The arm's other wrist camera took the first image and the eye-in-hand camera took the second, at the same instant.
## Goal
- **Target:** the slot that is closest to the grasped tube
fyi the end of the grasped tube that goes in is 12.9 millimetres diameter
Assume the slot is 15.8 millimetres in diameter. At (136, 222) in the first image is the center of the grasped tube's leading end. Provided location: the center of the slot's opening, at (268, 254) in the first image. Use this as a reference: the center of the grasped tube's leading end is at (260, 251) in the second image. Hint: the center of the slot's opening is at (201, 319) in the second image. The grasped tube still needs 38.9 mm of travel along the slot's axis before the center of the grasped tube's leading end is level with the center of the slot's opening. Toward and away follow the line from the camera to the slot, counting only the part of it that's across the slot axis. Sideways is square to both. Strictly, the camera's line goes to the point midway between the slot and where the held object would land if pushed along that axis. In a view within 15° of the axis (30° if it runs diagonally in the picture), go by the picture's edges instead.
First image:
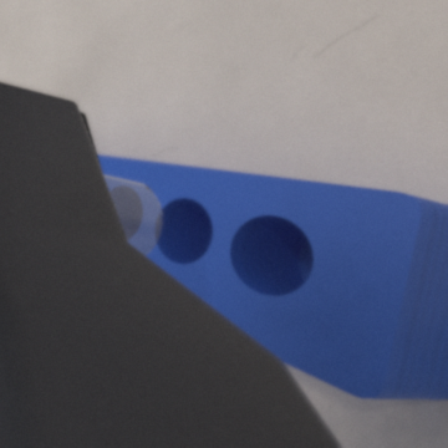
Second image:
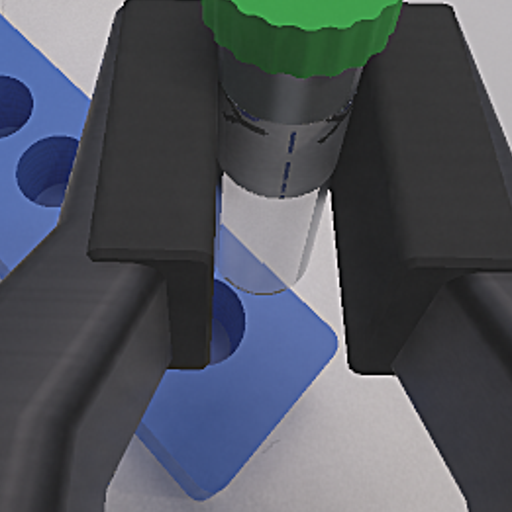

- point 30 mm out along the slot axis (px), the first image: (154, 236)
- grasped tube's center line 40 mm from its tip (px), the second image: (291, 48)
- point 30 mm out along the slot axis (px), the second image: (219, 262)
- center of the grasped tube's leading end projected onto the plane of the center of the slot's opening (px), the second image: (227, 327)
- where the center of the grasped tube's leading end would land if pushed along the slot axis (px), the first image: (293, 249)

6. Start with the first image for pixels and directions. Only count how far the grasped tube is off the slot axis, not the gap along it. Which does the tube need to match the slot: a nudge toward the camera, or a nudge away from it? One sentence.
It needs a nudge away from the camera.

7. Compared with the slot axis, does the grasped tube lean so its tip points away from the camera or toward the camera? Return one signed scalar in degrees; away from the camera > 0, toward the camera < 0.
-7.3

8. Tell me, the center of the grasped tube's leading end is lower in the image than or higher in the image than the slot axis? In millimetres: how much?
higher, 1.7 mm

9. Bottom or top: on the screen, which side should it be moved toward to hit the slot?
bottom
